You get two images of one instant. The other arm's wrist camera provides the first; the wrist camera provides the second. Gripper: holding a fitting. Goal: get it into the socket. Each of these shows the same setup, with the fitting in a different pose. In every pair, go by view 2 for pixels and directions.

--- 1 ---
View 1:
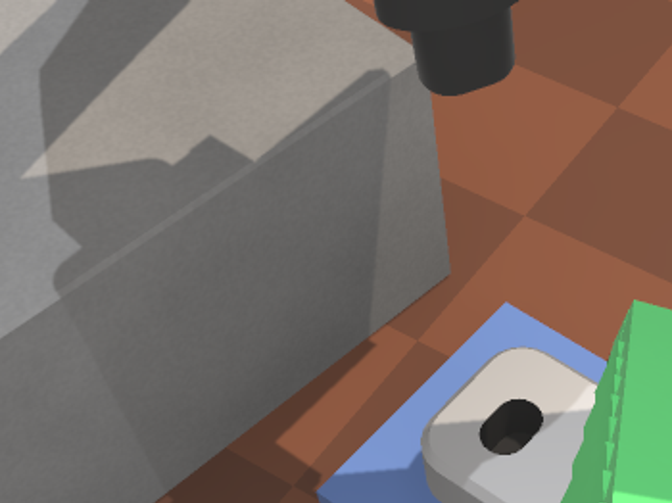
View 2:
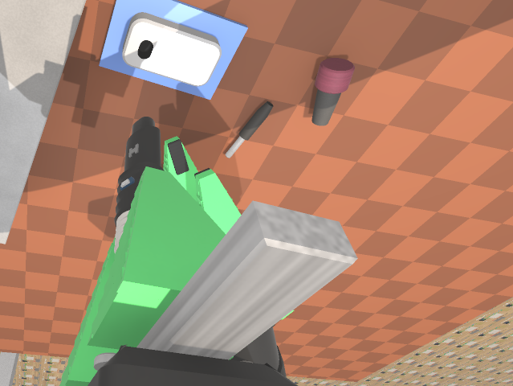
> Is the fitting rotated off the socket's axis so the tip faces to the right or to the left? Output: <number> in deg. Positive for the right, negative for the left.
1.6
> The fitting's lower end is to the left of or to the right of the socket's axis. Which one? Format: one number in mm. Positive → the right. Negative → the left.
-1.5
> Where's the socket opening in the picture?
(145, 49)
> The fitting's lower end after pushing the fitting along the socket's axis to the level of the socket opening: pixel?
(142, 53)

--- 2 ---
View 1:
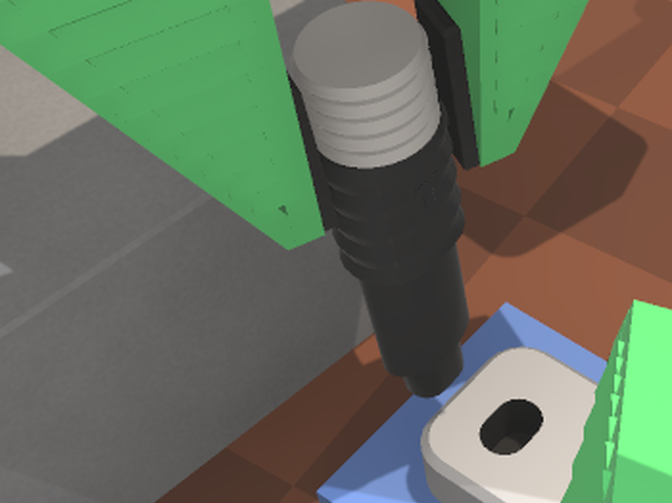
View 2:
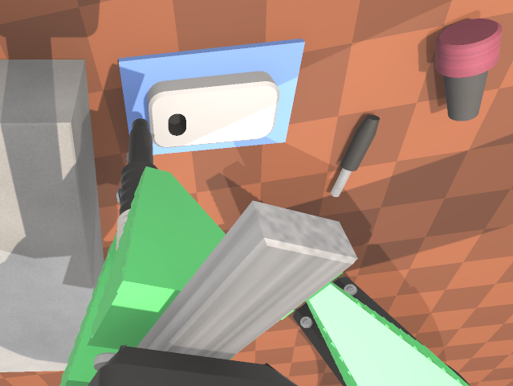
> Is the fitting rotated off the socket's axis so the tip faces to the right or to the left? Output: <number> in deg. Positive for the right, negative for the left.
1.6
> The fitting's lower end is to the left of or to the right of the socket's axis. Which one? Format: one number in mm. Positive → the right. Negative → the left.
-13.9
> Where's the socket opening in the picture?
(177, 124)
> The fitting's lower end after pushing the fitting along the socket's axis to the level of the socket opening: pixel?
(140, 127)

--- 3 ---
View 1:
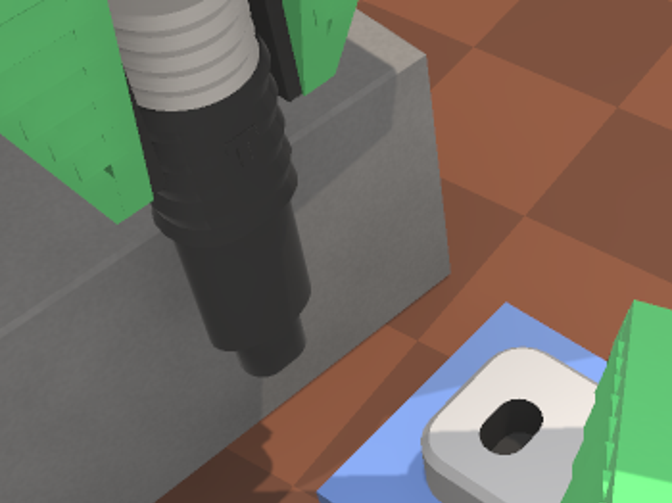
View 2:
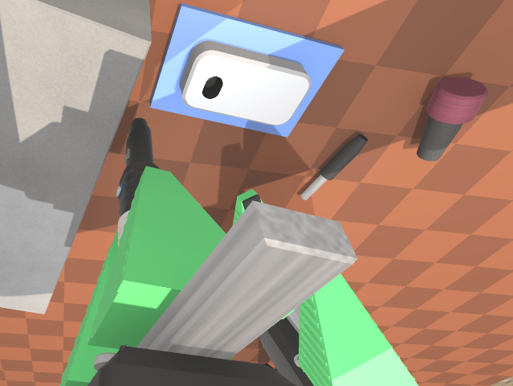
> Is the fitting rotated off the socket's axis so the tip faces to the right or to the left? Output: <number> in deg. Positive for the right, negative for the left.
-1.4
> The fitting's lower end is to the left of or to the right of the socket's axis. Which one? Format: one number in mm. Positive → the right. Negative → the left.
-30.0
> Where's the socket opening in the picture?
(212, 87)
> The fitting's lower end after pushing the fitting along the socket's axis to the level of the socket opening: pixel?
(138, 108)

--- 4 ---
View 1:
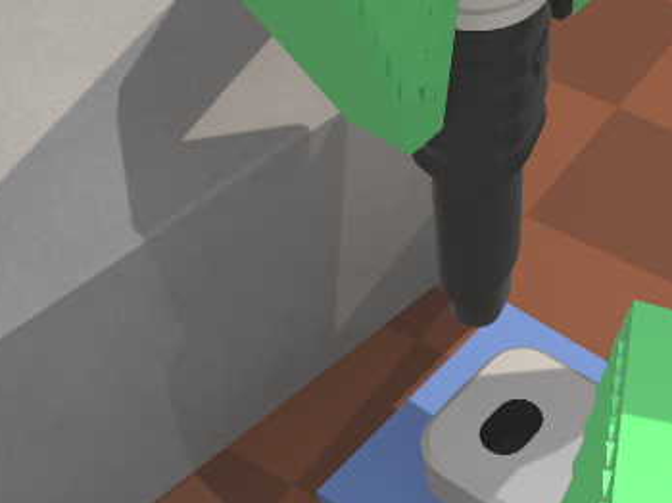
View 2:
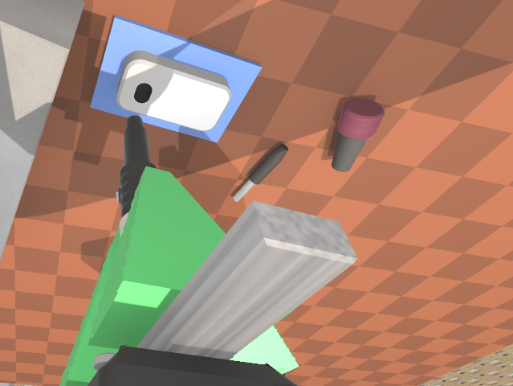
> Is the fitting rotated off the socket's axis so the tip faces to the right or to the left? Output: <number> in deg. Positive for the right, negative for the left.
-3.7
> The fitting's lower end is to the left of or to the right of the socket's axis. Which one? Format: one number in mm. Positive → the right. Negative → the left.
-3.4
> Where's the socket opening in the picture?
(143, 93)
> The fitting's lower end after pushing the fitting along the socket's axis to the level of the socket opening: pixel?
(135, 91)

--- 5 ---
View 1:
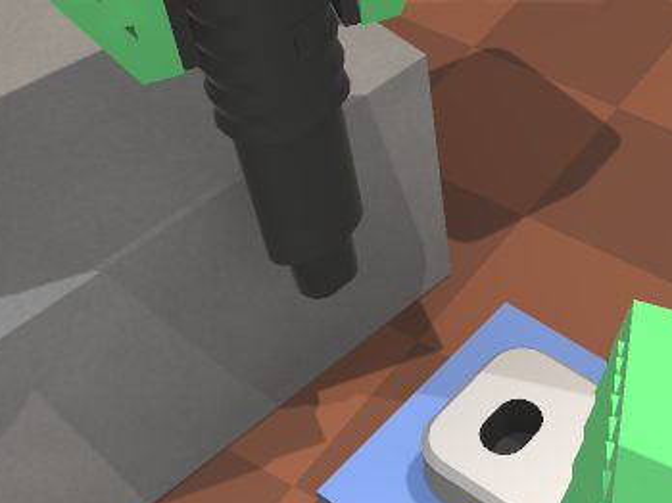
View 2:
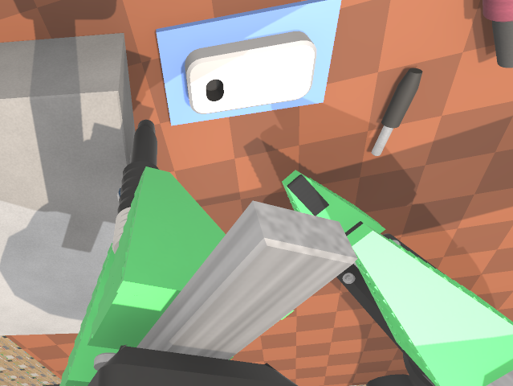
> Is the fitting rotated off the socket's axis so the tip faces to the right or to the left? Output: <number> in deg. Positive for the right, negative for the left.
2.7
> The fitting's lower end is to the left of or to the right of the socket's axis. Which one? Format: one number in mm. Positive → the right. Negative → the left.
-27.9
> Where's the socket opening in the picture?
(214, 90)
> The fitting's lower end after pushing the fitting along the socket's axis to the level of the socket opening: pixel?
(146, 108)

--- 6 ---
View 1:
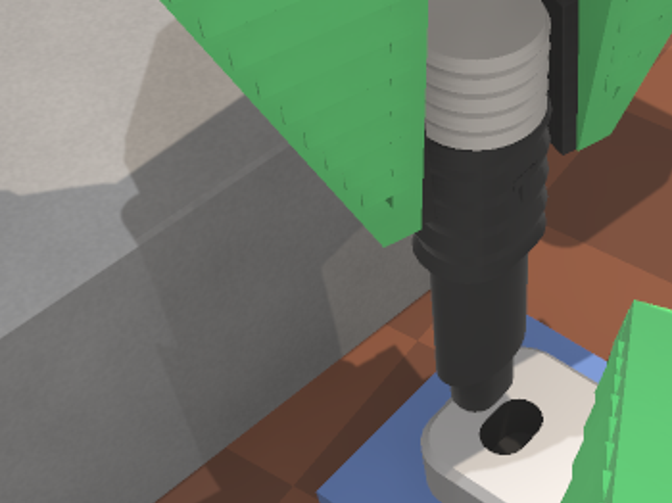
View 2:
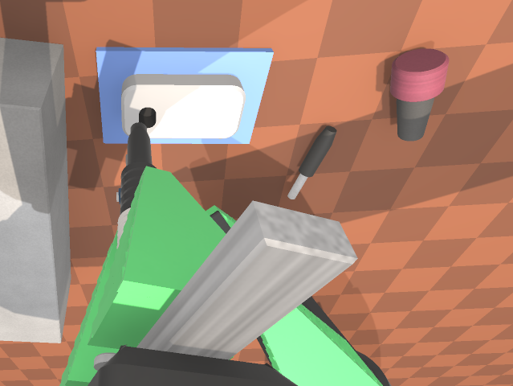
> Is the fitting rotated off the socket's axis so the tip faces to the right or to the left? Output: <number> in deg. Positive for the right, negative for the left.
-1.2
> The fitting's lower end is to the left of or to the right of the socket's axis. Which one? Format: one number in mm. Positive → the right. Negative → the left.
-3.5
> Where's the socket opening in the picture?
(147, 117)
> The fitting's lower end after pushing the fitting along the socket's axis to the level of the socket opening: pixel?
(138, 120)
